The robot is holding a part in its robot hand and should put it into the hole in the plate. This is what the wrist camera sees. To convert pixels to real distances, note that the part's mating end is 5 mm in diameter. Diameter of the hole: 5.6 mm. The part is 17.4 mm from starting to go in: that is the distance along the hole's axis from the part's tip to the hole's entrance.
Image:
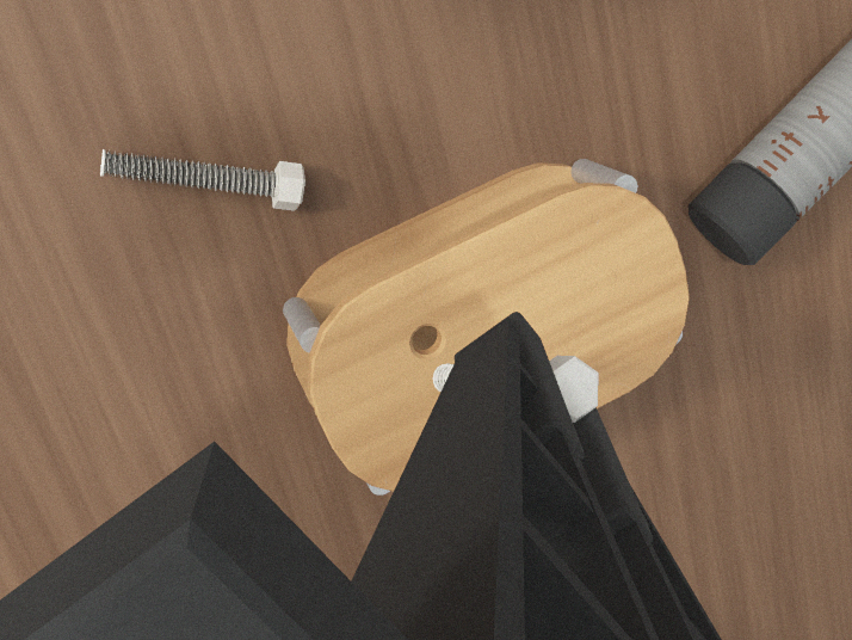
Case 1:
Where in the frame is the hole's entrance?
(427, 341)
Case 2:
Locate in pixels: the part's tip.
(445, 378)
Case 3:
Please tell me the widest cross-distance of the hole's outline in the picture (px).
31 px
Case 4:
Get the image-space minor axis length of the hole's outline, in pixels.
28 px
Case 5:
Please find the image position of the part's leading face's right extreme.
(457, 376)
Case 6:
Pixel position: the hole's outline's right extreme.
(442, 340)
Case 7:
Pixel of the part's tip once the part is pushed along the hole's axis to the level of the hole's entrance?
(415, 344)
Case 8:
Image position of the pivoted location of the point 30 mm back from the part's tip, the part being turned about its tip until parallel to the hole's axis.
(511, 455)
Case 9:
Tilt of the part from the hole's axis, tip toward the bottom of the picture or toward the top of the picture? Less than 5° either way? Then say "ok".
down
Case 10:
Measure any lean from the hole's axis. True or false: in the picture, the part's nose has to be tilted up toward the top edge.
True
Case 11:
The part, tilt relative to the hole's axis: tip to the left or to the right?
left
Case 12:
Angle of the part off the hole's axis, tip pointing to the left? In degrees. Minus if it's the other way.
12
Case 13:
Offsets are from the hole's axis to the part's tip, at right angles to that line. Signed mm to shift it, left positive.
-2 mm
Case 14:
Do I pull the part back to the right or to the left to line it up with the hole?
right
